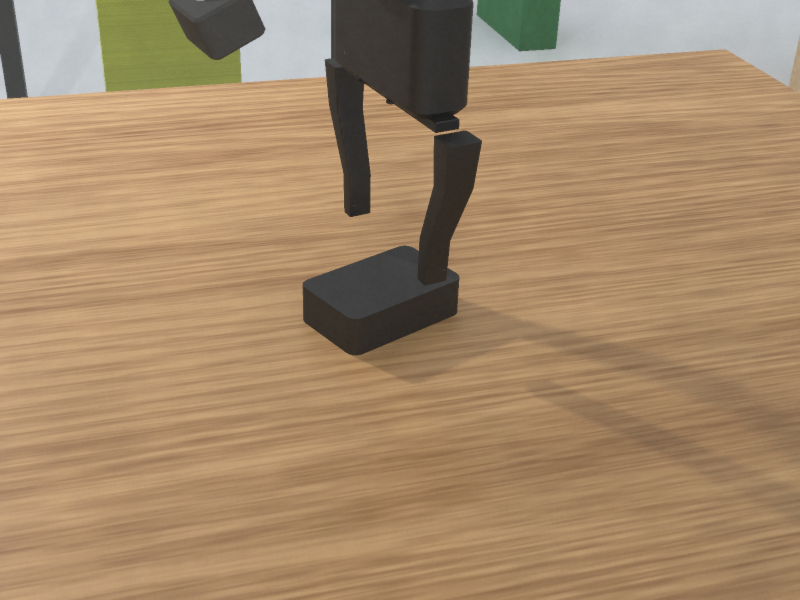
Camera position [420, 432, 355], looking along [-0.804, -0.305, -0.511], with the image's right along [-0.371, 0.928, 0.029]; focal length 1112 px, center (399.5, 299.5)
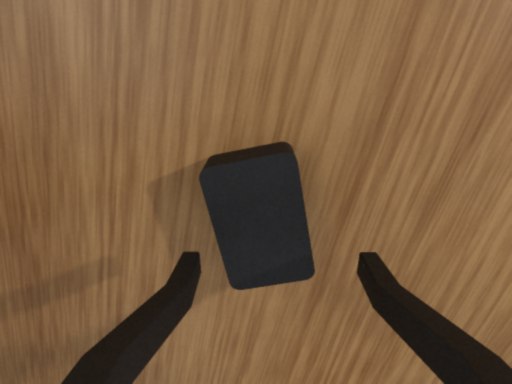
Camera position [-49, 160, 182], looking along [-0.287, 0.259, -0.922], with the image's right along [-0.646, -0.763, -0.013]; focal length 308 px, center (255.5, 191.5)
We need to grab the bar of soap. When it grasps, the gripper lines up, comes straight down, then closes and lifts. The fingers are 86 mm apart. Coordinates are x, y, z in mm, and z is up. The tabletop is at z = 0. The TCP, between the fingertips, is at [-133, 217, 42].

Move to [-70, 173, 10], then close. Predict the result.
The fingers miss it, and close on air.

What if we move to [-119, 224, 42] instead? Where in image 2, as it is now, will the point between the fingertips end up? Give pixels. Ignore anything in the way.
[252, 254]

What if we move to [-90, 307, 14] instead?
[130, 268]

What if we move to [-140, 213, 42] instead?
[293, 267]
